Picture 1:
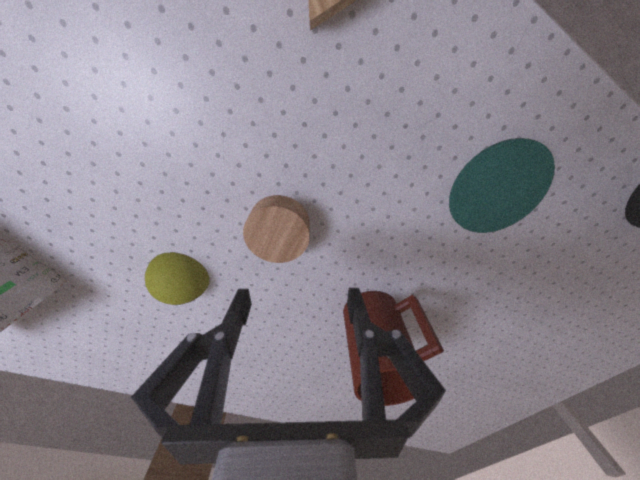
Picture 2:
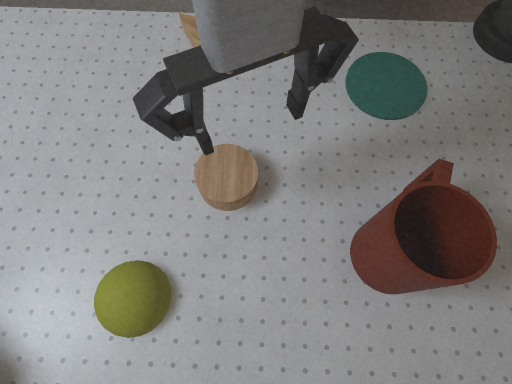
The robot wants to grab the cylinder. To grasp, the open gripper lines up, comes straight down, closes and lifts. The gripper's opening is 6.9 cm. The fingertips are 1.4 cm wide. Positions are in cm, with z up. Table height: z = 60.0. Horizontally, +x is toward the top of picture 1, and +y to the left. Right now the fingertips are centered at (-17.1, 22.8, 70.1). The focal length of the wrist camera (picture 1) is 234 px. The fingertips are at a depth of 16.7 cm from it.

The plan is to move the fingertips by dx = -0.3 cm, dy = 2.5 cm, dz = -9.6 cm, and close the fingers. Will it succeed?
Yes.

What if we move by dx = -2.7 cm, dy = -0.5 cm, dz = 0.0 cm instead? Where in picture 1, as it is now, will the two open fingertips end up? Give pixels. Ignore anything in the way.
(262, 321) and (351, 320)

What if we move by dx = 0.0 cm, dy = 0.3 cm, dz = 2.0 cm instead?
(239, 319) and (347, 318)

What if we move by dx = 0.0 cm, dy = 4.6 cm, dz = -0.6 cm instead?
(189, 291) and (284, 290)

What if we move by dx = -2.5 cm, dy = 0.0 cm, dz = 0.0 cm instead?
(255, 319) and (345, 318)

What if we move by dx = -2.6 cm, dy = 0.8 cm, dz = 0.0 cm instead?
(245, 321) and (335, 320)

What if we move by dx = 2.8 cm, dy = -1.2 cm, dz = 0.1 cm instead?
(262, 265) and (368, 265)

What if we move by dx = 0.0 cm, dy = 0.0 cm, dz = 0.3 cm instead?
(249, 299) and (347, 298)
